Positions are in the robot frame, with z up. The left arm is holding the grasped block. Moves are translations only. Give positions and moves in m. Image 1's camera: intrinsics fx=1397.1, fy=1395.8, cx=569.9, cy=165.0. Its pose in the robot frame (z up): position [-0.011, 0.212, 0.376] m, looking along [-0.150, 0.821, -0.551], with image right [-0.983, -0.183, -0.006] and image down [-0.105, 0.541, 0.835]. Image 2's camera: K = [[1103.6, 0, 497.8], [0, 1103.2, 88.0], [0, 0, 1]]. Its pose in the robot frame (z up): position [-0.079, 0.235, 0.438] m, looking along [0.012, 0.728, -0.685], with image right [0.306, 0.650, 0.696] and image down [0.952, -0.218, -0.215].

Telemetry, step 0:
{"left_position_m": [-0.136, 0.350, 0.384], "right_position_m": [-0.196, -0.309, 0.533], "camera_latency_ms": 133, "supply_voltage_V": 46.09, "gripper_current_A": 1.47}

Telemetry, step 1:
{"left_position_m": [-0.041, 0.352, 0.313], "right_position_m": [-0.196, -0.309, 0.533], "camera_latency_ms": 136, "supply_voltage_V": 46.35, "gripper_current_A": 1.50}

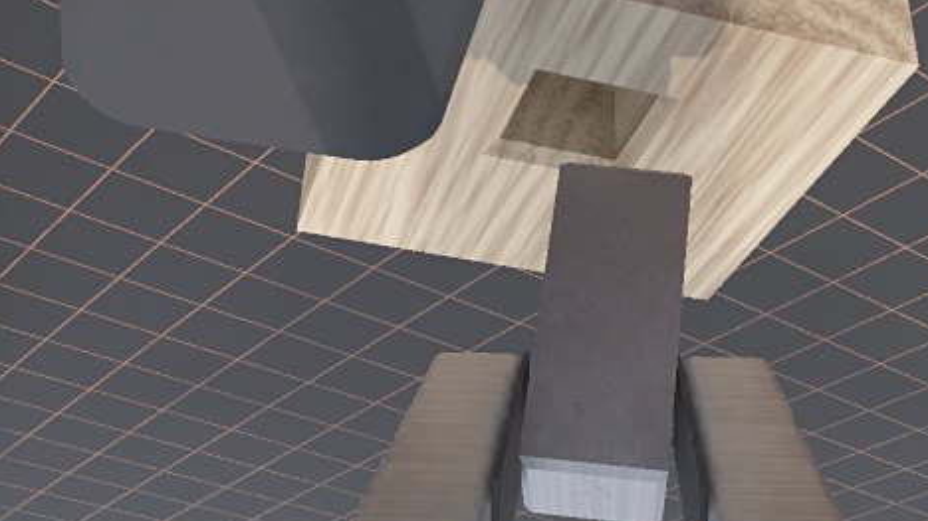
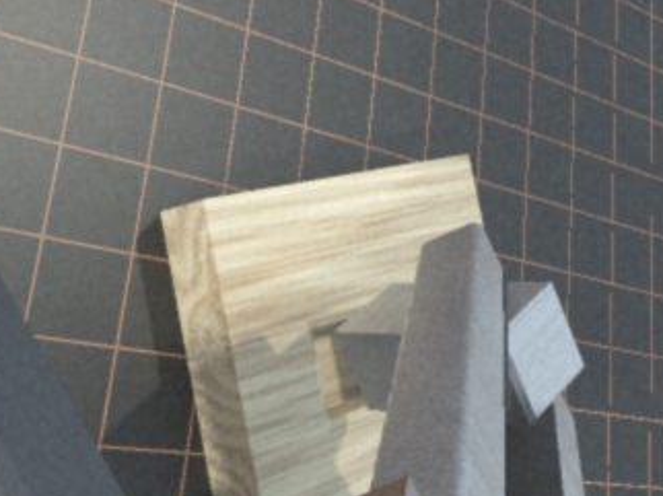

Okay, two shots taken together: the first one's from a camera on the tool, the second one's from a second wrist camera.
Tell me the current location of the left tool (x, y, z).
[-0.041, 0.352, 0.313]
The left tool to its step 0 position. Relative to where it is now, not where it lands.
[-0.095, -0.002, 0.071]
